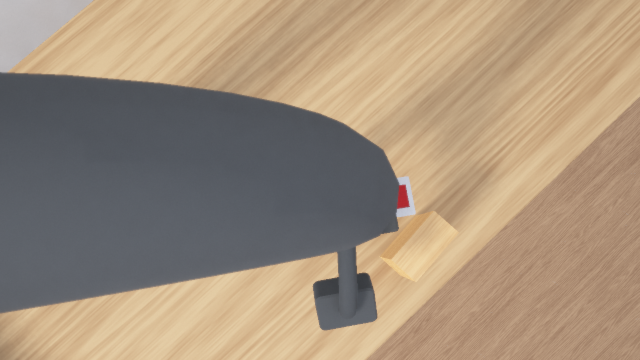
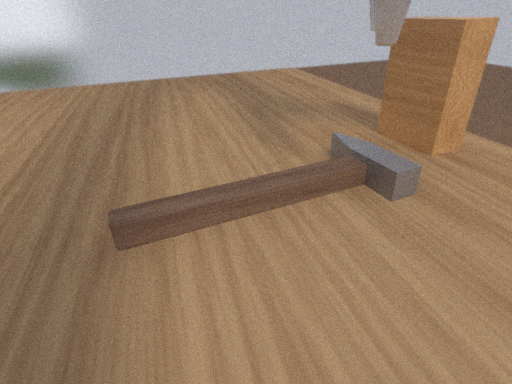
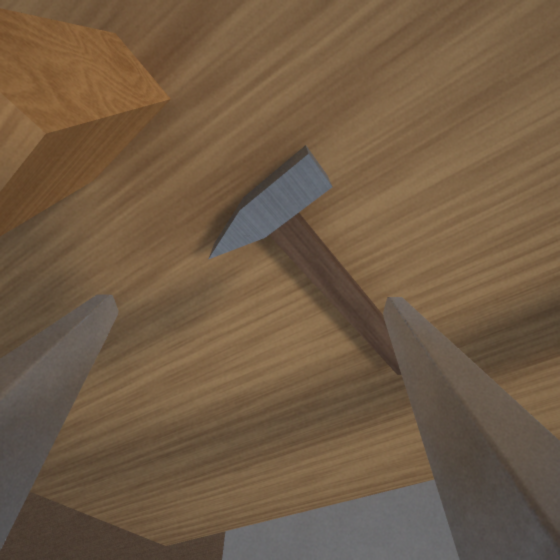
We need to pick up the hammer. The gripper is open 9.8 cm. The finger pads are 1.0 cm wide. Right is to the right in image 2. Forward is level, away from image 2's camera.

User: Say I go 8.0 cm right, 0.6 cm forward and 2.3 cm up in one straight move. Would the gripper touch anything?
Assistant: No.
